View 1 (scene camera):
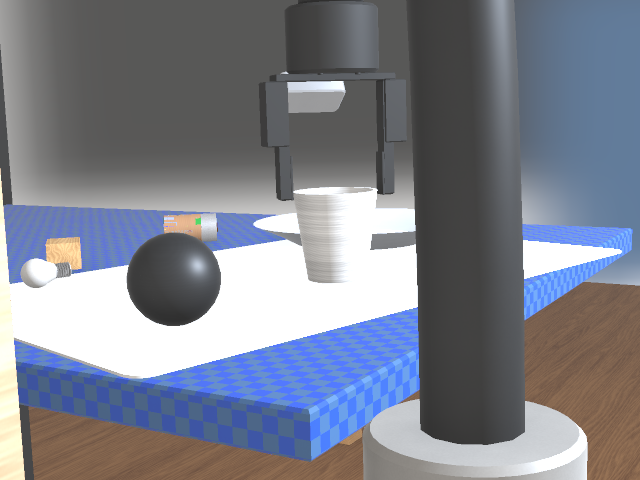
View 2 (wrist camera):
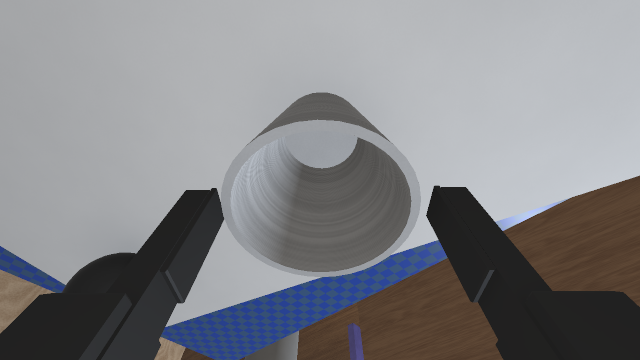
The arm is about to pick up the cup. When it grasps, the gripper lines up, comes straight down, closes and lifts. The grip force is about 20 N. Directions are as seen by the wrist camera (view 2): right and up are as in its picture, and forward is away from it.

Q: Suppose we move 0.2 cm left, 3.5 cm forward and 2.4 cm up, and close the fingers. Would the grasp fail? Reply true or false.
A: false

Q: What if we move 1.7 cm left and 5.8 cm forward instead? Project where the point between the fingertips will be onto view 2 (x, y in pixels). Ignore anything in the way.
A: (295, 194)

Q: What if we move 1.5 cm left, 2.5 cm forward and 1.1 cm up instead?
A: (294, 176)

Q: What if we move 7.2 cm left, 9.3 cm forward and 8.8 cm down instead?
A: (227, 307)

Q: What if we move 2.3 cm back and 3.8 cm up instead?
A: (326, 85)
